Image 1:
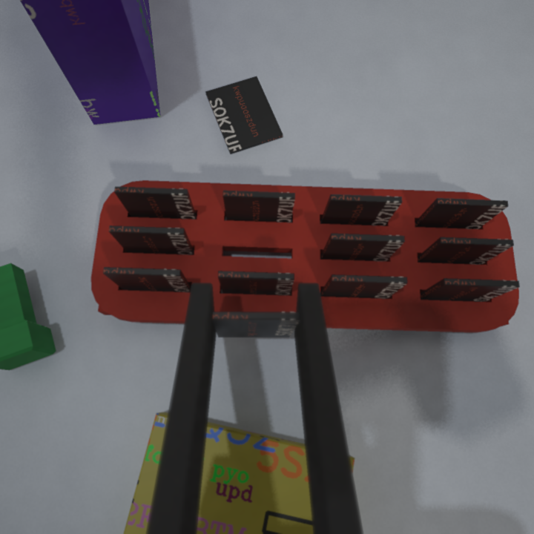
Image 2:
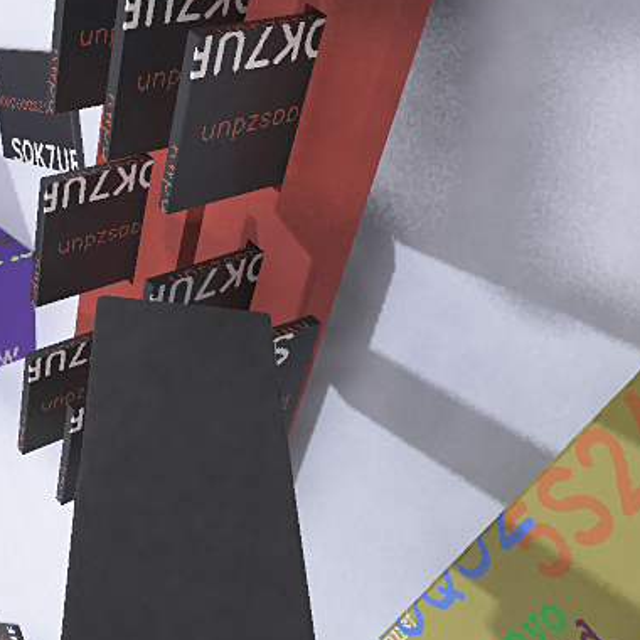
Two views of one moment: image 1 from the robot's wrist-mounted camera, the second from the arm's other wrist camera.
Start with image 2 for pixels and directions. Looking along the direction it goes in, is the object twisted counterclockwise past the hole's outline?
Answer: Yes.

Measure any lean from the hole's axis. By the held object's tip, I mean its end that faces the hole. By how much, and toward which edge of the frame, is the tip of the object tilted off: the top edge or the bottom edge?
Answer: 2° toward the bottom edge

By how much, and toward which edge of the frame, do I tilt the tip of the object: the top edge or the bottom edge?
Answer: 2° toward the top edge

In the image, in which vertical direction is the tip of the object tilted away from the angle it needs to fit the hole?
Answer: Down

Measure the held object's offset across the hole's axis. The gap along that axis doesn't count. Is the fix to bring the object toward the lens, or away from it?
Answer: Away from the lens, 20 mm.

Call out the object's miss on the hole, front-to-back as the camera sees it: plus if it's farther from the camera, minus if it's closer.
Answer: -20 mm

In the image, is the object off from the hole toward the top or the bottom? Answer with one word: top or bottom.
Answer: bottom
